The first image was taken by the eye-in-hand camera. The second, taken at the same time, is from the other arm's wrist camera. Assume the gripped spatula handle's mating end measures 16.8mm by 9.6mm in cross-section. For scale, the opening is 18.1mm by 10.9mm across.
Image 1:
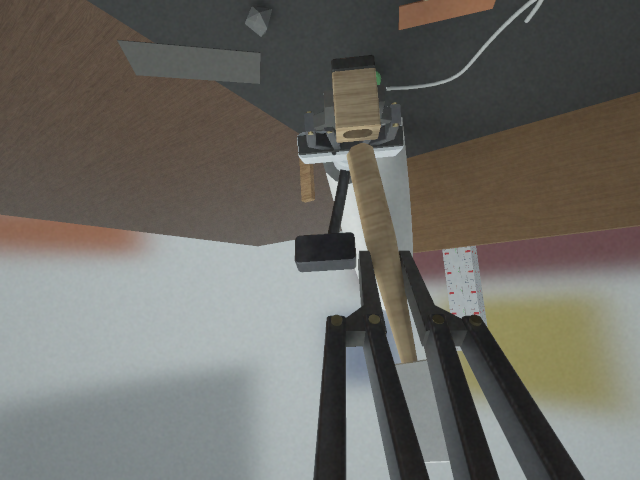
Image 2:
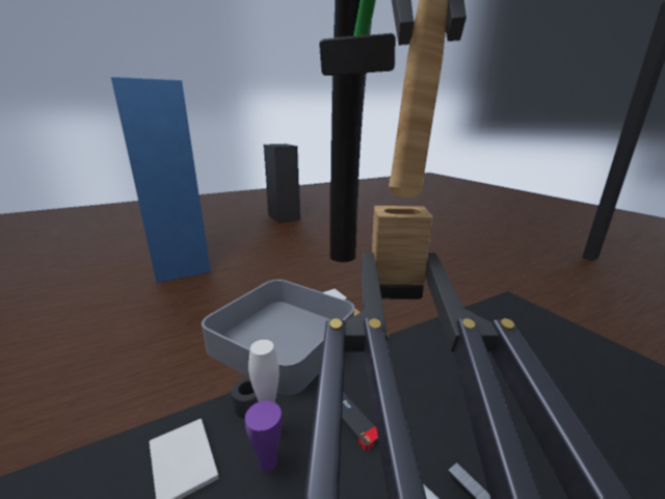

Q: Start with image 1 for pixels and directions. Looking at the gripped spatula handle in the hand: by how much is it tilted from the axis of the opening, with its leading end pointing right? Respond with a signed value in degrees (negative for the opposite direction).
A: -7.1

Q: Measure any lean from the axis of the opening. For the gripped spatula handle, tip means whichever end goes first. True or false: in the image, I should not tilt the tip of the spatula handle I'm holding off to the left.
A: True
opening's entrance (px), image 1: [357, 133]

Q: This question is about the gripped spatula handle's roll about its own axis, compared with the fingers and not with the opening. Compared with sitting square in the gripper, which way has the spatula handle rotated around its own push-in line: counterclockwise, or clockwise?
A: It has rotated counterclockwise, by 24.0 degrees.

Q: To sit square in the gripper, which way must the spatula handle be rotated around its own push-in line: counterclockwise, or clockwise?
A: It must be rotated clockwise, by 24.0 degrees.
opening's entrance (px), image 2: [402, 211]
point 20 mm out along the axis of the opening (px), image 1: [360, 165]
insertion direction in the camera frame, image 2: [0.00, 0.92, 0.39]
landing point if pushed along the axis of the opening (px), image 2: [402, 212]

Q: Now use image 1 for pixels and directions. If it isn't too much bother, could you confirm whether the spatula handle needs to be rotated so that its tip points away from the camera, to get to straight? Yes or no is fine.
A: No
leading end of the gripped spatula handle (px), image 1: [358, 147]
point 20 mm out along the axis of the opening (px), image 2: [405, 170]
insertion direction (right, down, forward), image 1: [-0.06, -0.99, 0.15]

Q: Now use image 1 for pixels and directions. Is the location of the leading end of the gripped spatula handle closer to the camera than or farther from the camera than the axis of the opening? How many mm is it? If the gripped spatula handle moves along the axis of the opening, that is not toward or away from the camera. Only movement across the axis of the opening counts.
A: farther, 1.9 mm

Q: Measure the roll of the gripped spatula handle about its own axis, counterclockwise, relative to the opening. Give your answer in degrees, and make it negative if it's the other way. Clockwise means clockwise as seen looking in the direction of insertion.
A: 18.5

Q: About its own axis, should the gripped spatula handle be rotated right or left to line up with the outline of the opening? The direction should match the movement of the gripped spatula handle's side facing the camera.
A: right
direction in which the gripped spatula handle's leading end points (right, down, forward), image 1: [-0.15, -0.92, 0.37]
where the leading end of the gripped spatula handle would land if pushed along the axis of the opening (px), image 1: [357, 135]
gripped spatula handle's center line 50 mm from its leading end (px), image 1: [375, 220]
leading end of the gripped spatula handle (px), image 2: [404, 196]
